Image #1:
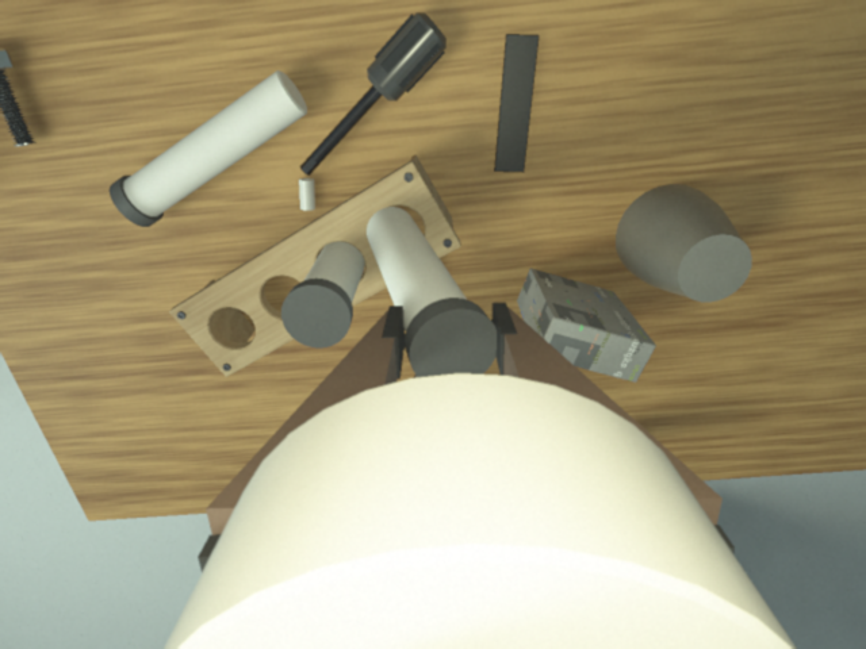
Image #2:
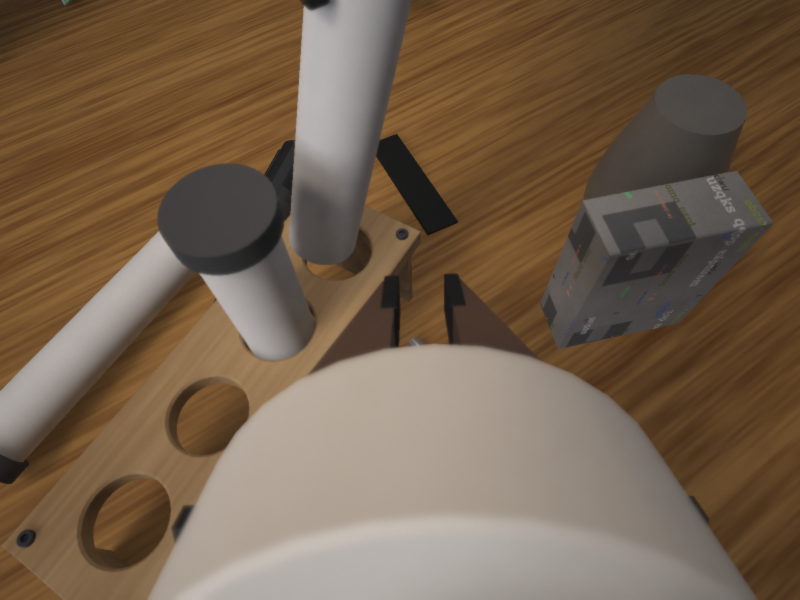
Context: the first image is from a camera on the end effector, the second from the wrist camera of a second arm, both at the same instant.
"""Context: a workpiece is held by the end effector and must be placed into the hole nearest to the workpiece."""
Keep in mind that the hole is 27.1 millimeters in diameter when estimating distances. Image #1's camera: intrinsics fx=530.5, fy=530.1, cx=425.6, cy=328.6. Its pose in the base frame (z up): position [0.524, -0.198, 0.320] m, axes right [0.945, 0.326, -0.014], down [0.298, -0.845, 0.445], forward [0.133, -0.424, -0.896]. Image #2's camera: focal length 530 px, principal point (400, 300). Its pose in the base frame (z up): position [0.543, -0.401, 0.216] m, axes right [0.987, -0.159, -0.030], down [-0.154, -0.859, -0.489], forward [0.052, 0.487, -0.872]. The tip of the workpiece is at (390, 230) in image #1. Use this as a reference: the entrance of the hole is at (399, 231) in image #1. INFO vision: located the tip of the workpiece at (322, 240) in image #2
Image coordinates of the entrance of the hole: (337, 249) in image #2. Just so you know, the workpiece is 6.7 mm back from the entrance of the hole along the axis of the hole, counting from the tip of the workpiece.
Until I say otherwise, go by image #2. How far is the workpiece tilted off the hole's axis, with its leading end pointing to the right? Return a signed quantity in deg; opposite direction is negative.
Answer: -14
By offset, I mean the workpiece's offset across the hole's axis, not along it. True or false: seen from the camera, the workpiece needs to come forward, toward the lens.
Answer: True
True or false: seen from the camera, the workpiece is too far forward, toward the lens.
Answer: False
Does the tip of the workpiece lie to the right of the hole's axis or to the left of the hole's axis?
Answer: left
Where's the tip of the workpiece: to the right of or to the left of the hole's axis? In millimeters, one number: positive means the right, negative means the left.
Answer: -4.6
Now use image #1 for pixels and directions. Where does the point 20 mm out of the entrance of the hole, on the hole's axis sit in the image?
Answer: (397, 242)
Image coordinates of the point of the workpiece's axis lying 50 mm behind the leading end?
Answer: (410, 267)
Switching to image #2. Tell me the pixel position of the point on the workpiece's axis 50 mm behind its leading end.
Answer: (337, 137)
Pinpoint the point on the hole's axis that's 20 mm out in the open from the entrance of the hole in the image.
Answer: (330, 218)
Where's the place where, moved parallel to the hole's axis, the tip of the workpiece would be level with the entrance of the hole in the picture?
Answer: (325, 249)
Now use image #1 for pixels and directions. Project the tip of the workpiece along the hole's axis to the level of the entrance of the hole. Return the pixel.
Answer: (391, 226)
